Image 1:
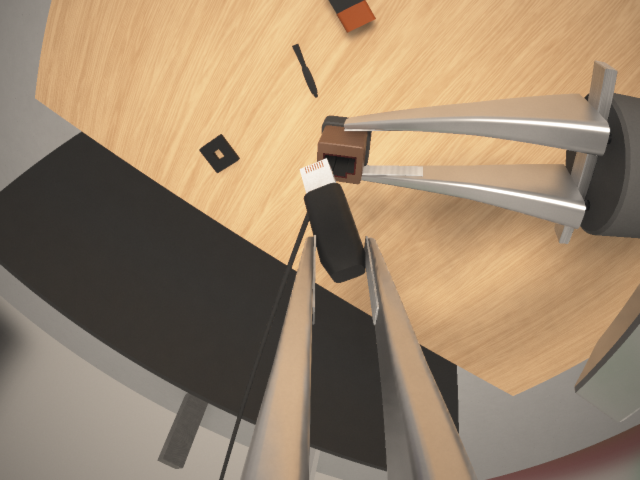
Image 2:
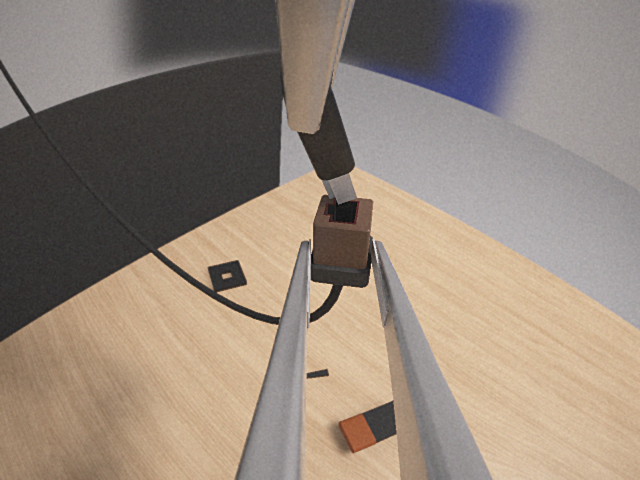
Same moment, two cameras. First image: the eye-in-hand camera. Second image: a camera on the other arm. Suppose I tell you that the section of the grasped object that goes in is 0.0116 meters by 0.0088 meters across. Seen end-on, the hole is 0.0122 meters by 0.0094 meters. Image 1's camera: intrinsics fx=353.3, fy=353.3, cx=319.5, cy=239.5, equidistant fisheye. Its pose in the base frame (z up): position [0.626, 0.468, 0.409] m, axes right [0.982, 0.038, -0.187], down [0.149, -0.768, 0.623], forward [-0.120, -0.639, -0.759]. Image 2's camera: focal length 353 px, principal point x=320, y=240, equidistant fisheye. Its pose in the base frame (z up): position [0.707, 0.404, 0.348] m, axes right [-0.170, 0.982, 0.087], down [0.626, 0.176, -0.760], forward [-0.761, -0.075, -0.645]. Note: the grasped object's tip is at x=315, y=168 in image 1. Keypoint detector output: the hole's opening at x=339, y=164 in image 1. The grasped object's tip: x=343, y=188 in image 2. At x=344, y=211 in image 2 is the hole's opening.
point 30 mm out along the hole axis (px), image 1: x=325, y=210
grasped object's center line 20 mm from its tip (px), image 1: x=327, y=205
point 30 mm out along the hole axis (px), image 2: x=349, y=123
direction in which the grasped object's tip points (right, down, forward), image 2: [0.26, 0.46, 0.85]
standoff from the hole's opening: 2.9 mm
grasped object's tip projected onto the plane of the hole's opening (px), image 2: x=343, y=195
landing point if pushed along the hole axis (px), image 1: x=317, y=164
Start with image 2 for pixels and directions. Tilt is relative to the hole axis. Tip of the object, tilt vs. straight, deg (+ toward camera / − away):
-24°
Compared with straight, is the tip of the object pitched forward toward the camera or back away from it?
The tip is pitched back away from the camera.
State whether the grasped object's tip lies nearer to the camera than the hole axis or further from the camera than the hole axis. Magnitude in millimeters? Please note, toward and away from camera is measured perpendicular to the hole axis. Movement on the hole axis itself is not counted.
9.3 mm further
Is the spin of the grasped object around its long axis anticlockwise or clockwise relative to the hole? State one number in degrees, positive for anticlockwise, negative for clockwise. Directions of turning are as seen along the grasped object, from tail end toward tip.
20
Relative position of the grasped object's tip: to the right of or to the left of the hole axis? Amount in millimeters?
0.8 mm left
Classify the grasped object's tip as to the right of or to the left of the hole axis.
left
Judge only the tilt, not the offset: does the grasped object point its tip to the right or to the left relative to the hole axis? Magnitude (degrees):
14° right
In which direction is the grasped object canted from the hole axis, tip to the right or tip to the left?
right
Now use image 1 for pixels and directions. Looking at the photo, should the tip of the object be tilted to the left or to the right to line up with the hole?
To the right.
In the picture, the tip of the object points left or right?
left
